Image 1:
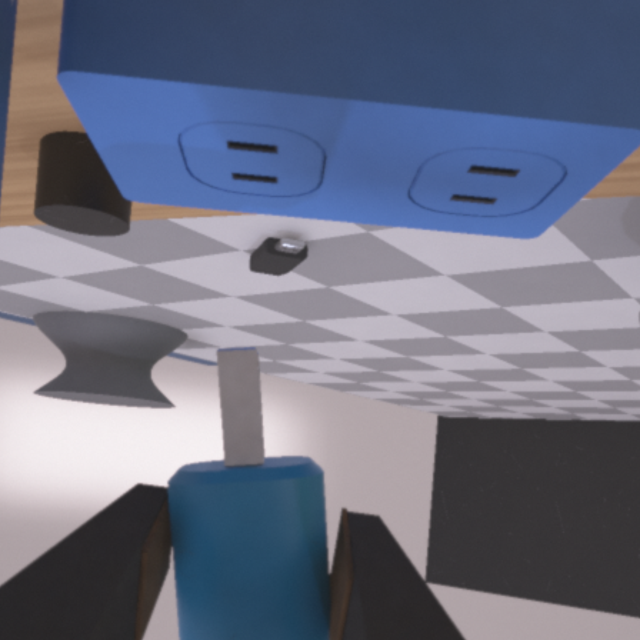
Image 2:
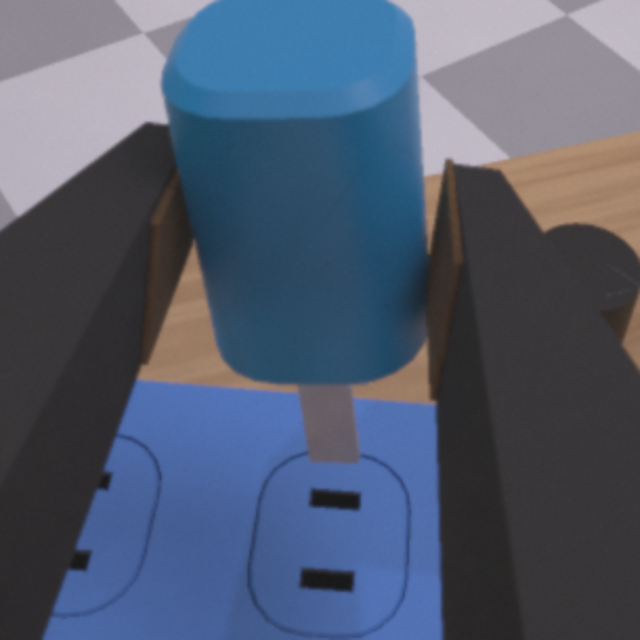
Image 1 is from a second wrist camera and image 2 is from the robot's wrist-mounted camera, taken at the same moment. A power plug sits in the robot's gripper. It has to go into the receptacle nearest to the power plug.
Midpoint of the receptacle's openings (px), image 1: (253, 163)
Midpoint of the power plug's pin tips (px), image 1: (238, 350)
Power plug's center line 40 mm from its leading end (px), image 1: (254, 587)
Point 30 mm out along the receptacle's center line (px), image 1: (239, 343)
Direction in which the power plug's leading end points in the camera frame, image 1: [-0.06, -0.99, -0.09]
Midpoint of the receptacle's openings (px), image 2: (331, 538)
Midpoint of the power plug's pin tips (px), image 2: (340, 420)
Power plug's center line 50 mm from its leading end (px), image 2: (298, 112)
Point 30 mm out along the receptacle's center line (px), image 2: (339, 425)
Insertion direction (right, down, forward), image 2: [-0.08, 0.76, 0.65]
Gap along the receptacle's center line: 31 mm
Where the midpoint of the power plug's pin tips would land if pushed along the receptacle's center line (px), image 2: (331, 537)
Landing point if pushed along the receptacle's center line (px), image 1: (253, 163)

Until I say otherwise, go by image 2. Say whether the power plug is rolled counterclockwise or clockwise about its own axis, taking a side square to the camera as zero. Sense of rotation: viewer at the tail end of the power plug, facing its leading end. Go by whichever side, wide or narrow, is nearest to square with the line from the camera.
Clockwise

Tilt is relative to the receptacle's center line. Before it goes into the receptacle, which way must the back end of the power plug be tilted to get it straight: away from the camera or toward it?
The back end must be tilted 6° toward the camera.

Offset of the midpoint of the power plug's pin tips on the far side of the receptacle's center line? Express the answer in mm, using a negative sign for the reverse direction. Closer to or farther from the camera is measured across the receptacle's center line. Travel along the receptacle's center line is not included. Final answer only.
0

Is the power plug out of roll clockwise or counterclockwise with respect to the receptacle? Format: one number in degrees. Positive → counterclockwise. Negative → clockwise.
0

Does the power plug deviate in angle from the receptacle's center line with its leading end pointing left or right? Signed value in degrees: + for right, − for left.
8

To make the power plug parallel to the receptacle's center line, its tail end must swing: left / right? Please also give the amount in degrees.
Right, 8 degrees
